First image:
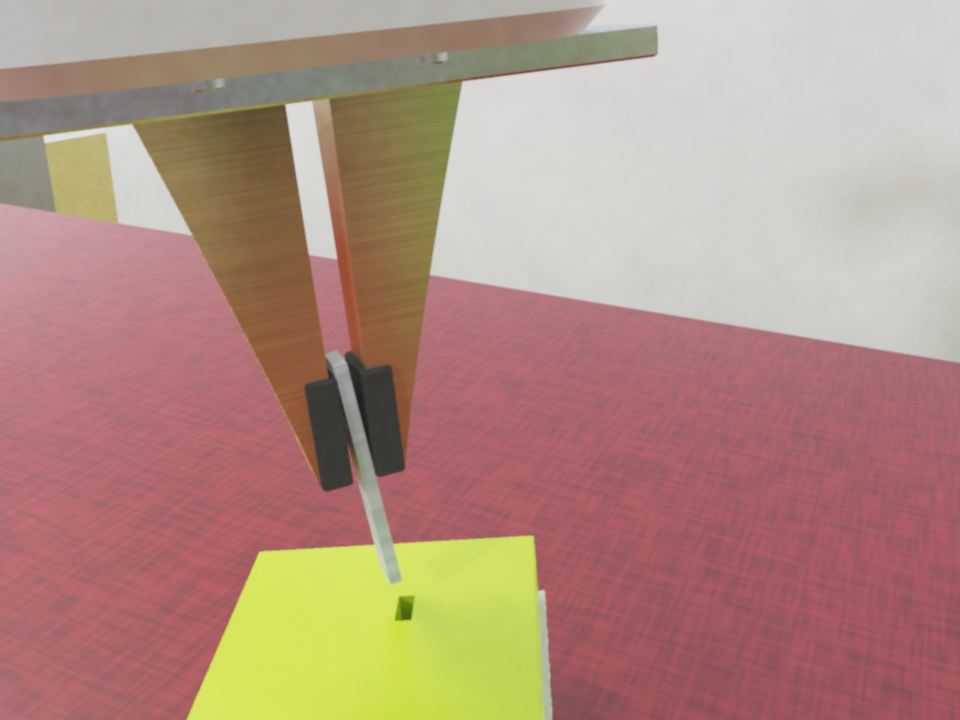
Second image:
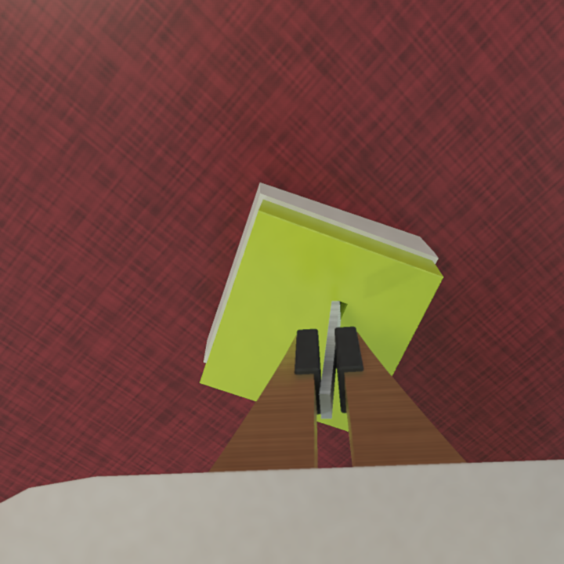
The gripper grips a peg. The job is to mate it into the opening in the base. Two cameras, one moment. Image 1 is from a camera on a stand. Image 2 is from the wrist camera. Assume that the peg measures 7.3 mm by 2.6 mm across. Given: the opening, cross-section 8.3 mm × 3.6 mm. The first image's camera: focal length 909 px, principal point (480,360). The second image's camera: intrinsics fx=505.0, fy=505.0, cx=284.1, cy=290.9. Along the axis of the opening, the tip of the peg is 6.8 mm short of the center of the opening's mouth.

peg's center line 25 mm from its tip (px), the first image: (365,476)
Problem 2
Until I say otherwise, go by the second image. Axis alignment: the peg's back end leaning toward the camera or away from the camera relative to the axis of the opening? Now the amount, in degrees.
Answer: 1° away
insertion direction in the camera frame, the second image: [0.05, -0.39, 0.92]
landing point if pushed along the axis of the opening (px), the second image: (335,302)
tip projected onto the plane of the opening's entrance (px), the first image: (395,599)
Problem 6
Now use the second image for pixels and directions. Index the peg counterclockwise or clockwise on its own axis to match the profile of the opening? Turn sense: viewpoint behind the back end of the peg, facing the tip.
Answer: clockwise
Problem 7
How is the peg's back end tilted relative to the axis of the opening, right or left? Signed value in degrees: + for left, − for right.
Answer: 5
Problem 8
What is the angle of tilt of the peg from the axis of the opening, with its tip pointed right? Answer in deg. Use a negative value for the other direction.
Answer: 5
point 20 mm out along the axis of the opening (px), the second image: (341,339)
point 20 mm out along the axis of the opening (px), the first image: (393,528)
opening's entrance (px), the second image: (338,312)
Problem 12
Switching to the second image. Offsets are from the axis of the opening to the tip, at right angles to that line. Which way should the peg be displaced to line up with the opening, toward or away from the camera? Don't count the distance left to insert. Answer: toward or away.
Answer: away
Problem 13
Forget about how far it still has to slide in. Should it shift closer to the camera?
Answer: No
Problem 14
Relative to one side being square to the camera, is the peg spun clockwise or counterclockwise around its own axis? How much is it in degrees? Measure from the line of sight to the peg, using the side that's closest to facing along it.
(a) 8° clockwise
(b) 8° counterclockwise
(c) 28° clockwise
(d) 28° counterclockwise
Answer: b
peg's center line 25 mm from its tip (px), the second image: (331,349)
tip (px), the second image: (336,311)
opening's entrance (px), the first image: (404,608)
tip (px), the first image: (391,573)
